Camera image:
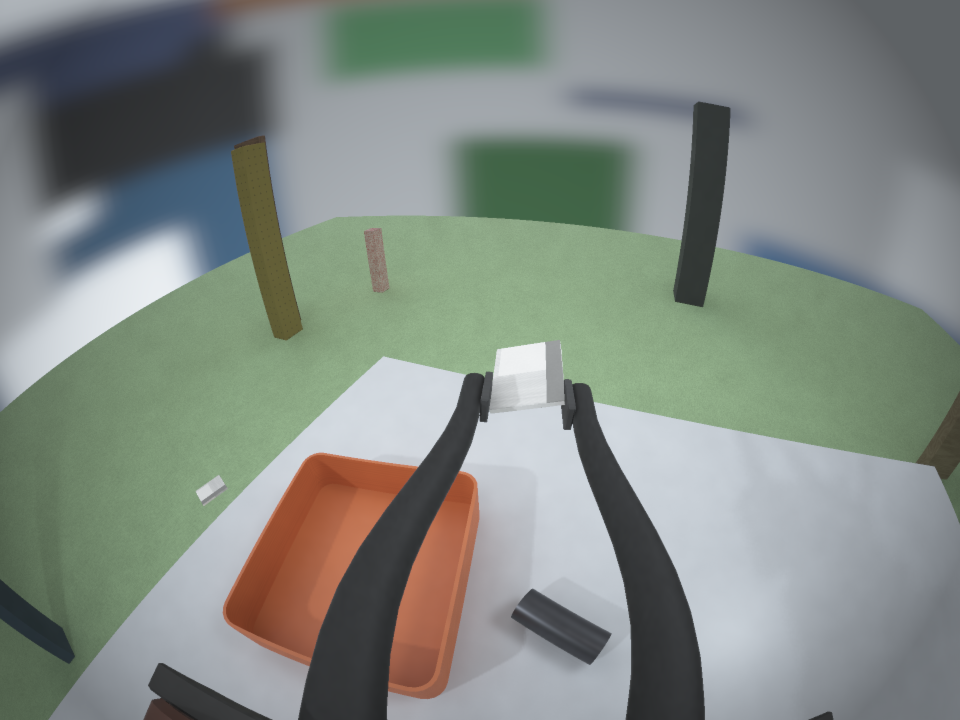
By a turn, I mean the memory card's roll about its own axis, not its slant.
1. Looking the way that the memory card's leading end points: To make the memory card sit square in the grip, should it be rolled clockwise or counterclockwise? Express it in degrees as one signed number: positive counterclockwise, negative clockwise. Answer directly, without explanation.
-17

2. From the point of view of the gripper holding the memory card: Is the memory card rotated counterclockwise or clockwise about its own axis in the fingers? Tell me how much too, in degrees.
17° counterclockwise

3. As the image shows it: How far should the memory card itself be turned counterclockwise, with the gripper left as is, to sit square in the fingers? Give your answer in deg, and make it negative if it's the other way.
-17

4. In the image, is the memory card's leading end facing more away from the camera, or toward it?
away
